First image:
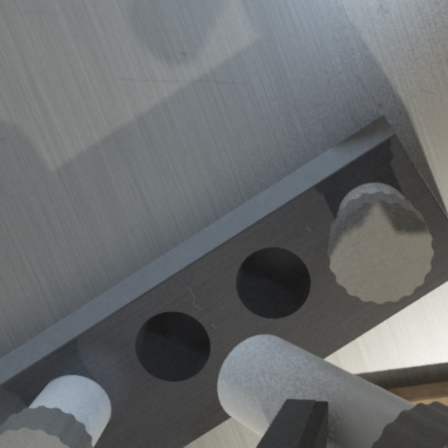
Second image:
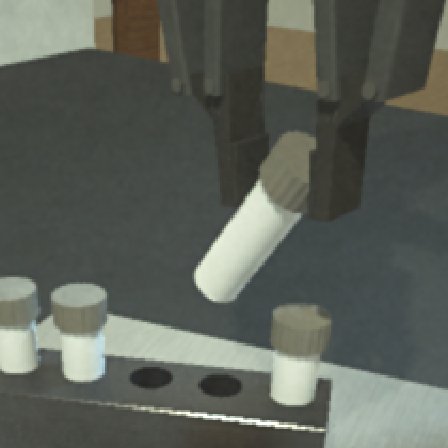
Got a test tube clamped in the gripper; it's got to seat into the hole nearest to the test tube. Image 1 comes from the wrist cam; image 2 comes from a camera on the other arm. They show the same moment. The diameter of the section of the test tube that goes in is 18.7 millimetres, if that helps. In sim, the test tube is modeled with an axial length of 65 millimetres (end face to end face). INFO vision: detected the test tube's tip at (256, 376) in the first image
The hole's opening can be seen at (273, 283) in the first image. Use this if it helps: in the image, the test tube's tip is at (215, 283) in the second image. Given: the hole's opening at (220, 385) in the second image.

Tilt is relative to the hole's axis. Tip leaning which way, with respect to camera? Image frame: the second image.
Away from the camera.

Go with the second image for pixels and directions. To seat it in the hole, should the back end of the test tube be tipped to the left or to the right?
left

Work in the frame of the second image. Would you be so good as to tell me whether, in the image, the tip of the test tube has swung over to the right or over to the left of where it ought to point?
It has swung 26° over to the left.

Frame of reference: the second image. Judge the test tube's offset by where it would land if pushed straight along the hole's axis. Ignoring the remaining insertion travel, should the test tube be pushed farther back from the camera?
Yes.

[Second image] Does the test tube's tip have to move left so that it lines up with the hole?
no
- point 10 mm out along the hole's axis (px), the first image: (270, 294)
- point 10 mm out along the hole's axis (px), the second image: (221, 365)
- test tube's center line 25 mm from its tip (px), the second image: (247, 242)
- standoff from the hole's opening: 49.0 mm
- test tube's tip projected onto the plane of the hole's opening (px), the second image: (210, 390)
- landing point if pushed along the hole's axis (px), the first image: (272, 306)

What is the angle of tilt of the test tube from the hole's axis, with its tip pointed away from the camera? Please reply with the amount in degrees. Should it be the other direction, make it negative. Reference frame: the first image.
10

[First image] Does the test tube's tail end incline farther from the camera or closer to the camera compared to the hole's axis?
closer

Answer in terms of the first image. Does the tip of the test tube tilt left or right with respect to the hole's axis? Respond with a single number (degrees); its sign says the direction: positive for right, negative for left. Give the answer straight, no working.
-33
